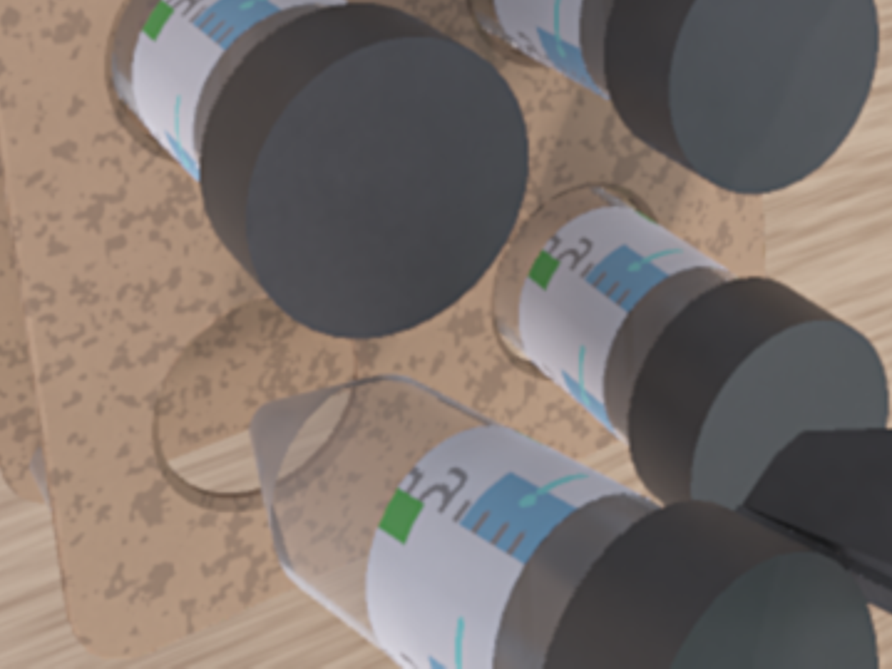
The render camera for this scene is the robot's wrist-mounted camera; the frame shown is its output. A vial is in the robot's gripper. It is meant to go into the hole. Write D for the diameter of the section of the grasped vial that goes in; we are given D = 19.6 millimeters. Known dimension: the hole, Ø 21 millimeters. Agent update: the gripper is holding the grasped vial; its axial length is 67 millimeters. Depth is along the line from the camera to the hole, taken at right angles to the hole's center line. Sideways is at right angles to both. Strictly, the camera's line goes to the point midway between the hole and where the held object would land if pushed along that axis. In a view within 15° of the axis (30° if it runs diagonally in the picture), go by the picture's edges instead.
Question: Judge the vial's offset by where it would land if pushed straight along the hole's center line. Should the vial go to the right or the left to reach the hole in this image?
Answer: The right

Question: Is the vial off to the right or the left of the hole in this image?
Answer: The left

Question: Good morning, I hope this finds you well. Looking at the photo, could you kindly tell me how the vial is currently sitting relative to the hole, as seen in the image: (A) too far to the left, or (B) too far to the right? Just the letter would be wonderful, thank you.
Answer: A

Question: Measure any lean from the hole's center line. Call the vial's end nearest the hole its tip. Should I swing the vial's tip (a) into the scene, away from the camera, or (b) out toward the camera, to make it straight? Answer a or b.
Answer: b

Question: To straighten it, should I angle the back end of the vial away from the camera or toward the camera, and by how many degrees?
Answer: Away from the camera, 2.0 degrees

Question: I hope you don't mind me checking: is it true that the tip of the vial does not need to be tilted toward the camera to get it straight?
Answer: No

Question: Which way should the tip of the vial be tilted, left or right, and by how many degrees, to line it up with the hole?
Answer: Right, 10.7 degrees

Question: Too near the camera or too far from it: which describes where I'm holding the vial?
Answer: Too far from it.
